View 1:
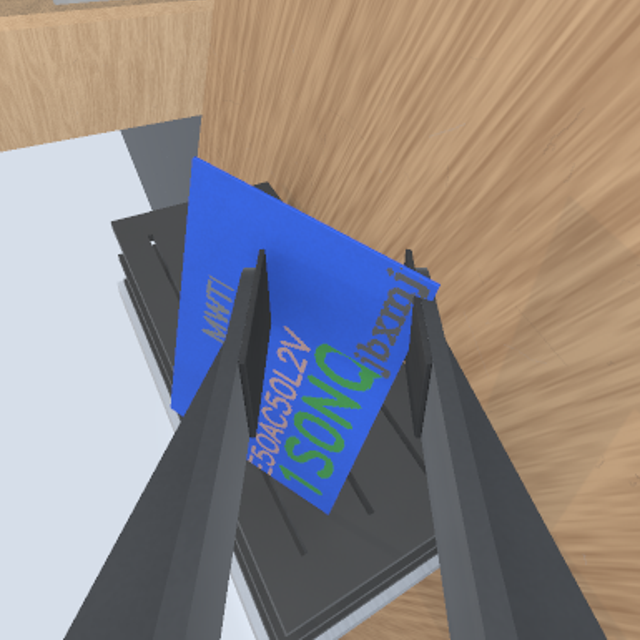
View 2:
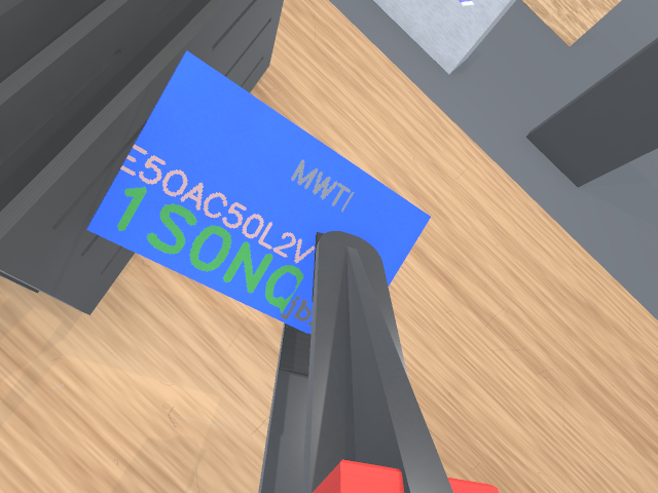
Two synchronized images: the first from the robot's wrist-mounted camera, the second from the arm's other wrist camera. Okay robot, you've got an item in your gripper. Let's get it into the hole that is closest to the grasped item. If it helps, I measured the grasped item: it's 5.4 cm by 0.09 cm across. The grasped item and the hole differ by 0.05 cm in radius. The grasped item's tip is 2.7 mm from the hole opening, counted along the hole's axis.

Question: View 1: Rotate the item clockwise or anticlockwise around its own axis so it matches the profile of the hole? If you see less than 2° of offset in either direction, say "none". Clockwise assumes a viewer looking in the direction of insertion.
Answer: clockwise

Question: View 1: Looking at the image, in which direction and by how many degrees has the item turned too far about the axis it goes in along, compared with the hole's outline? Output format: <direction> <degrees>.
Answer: counterclockwise 30

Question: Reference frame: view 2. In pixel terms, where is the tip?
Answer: (135, 141)

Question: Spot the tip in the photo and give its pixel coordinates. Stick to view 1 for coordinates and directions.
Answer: (246, 458)

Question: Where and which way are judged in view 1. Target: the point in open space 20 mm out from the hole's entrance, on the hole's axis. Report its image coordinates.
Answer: (260, 426)

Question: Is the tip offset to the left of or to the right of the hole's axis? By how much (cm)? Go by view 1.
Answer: 0.4 cm left

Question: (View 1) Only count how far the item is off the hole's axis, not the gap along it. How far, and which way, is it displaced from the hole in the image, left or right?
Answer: 4 mm left

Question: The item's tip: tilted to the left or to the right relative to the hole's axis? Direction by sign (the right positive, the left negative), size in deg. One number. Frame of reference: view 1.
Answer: -7

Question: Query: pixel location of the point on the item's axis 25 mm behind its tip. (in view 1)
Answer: (260, 406)

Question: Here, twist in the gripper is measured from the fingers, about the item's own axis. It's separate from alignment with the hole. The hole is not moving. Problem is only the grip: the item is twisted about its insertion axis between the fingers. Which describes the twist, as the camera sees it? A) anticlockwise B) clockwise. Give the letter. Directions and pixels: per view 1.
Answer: B

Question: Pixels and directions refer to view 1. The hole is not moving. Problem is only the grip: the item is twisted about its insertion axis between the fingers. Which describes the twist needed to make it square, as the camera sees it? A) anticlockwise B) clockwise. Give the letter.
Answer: A

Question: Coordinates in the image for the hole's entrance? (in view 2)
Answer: (126, 146)

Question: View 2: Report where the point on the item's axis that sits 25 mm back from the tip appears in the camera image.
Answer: (223, 190)

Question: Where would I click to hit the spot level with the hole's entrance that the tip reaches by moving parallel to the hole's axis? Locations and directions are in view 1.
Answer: (246, 462)

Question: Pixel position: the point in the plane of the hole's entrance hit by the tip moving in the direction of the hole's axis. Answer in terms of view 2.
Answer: (126, 136)

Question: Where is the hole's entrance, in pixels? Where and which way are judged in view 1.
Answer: (259, 460)

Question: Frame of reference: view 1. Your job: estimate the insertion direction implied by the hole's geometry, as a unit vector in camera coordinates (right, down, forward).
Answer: [-0.12, 0.72, 0.68]

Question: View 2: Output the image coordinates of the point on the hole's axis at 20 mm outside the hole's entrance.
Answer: (195, 182)

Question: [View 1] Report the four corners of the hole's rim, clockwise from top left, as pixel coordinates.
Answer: (219, 386), (225, 383), (307, 551), (300, 555)

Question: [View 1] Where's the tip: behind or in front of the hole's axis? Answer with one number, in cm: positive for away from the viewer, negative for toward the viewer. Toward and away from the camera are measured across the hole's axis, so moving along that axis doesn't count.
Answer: 0.0

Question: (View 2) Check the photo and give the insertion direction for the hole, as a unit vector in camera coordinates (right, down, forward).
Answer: [-0.88, -0.45, -0.16]

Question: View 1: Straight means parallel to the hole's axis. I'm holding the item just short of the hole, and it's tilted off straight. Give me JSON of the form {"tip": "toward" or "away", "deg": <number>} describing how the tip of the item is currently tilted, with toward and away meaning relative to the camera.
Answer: {"tip": "toward", "deg": 5}
